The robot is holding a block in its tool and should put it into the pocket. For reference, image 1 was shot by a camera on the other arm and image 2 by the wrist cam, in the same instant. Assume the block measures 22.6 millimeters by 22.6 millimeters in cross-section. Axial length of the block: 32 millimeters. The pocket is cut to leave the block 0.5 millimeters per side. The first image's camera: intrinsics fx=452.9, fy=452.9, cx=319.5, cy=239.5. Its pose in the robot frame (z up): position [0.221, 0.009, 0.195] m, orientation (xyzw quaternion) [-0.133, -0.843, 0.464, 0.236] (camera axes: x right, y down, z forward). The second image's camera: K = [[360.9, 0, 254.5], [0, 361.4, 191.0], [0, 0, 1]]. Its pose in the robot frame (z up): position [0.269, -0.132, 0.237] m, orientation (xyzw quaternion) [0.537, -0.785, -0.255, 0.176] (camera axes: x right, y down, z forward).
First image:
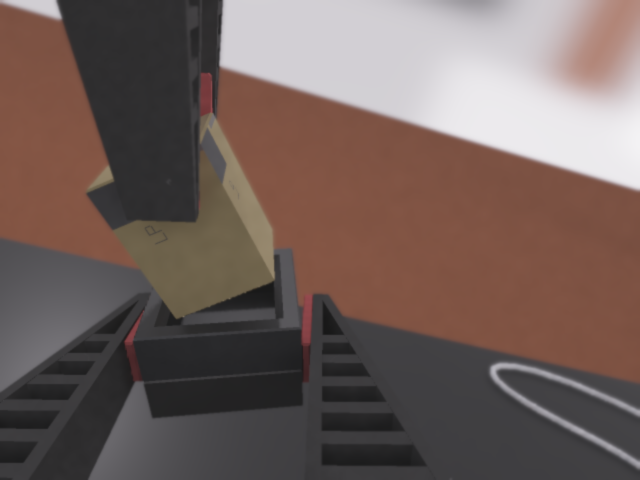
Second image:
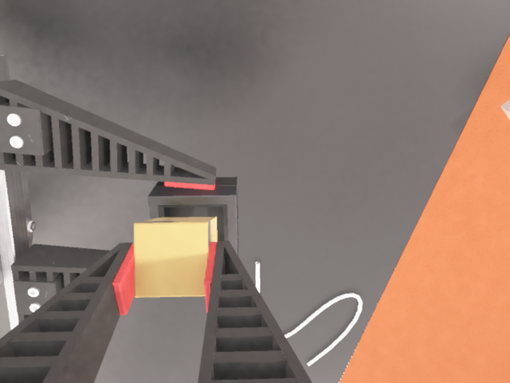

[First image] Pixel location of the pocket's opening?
(224, 286)
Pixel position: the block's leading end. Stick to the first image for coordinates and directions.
(229, 271)
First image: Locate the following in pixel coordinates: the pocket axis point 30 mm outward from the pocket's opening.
(210, 166)
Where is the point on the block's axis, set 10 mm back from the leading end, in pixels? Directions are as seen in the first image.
(208, 237)
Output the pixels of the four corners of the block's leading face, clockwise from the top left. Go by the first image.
(193, 264), (271, 232), (273, 281), (179, 318)
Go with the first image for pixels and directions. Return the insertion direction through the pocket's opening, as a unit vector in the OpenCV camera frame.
[0.00, 0.88, 0.48]
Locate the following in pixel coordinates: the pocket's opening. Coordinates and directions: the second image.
(194, 235)
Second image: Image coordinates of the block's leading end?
(188, 245)
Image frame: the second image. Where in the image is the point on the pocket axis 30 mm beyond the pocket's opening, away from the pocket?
(182, 278)
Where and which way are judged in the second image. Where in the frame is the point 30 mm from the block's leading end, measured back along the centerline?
(172, 258)
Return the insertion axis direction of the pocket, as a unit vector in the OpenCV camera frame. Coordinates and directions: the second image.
[-0.03, -0.35, 0.94]
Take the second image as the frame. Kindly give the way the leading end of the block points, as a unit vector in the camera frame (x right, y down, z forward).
[-0.02, 0.02, 1.00]
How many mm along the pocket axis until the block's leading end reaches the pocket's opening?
5 mm
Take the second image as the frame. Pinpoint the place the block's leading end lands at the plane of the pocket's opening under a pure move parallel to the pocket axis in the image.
(190, 239)
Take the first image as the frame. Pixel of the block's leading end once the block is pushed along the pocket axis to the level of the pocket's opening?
(231, 290)
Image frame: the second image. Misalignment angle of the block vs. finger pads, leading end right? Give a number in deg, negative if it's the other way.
0
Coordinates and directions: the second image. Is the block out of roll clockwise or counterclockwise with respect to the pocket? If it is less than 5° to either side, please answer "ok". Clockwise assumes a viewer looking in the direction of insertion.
ok
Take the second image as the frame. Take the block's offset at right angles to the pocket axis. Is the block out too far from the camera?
Yes
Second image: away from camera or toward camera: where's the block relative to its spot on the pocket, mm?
away from camera, 2 mm
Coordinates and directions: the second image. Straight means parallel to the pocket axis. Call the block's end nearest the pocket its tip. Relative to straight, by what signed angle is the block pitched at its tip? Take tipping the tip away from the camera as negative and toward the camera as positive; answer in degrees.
-21°
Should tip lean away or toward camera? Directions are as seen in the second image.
toward
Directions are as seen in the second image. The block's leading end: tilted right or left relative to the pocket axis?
right
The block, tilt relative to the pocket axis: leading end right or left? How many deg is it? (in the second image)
right, 7°
